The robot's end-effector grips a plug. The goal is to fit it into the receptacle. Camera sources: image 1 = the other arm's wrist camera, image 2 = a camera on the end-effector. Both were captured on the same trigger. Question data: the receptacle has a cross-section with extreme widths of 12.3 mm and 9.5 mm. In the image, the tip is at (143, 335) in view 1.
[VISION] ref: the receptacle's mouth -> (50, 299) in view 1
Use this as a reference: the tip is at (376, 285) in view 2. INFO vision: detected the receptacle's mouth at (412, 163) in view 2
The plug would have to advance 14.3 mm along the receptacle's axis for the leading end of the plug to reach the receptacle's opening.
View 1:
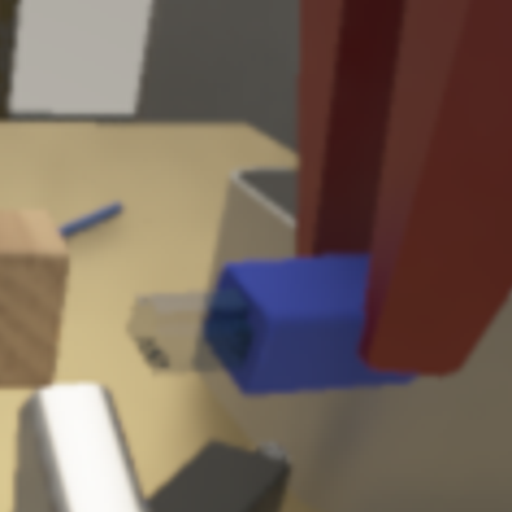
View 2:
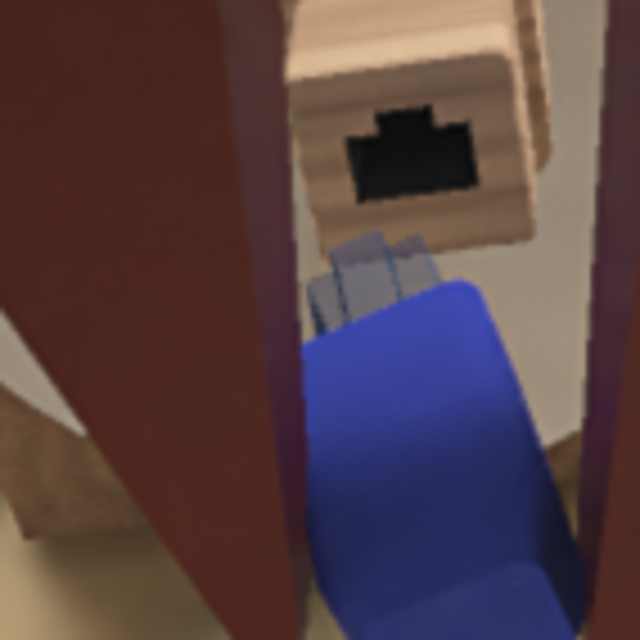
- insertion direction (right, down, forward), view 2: [0.01, -0.68, 0.74]
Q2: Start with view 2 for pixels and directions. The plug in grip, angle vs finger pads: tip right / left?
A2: left
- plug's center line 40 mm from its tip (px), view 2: (450, 560)
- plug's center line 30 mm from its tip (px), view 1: (321, 323)
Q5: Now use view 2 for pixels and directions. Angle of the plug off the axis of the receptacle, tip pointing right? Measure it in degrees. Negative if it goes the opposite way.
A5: -10
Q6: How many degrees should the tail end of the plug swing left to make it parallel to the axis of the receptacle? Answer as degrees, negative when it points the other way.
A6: 10
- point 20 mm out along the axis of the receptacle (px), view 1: (179, 302)
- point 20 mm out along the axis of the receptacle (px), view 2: (406, 279)
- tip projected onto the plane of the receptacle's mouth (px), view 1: (51, 333)
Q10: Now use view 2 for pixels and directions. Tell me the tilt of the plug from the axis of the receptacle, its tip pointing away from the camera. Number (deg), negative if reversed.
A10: 3
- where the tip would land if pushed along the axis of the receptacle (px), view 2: (382, 203)
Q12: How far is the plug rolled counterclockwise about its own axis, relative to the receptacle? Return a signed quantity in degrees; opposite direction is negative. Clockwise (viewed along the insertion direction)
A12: 12
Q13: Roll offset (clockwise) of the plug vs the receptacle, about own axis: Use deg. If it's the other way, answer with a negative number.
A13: -12
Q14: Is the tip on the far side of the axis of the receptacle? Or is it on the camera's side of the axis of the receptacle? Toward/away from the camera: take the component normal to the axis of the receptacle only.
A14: far side
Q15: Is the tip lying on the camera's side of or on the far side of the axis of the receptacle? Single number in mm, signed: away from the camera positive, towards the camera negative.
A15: 4.7
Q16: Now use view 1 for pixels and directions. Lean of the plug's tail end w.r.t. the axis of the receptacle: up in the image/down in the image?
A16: up
